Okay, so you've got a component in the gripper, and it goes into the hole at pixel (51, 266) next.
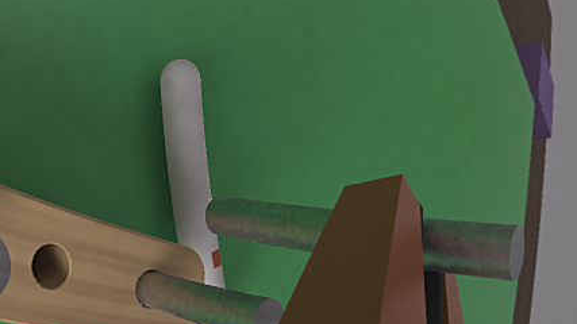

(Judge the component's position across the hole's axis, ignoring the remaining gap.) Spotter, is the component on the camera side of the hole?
No

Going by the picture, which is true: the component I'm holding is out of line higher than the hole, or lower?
higher

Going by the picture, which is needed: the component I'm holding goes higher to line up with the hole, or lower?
lower

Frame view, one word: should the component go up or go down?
down

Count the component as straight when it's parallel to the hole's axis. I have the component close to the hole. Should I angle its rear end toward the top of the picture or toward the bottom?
Top

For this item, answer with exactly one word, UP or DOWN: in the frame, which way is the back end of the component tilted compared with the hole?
DOWN

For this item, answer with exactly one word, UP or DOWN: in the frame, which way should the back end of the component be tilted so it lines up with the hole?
UP
